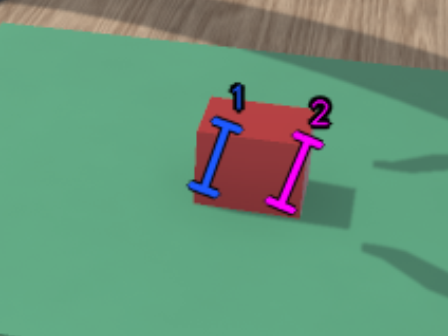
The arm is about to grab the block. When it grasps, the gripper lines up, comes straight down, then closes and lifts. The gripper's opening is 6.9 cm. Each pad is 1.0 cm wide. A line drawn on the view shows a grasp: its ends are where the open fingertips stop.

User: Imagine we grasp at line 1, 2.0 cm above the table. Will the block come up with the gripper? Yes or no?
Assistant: Yes
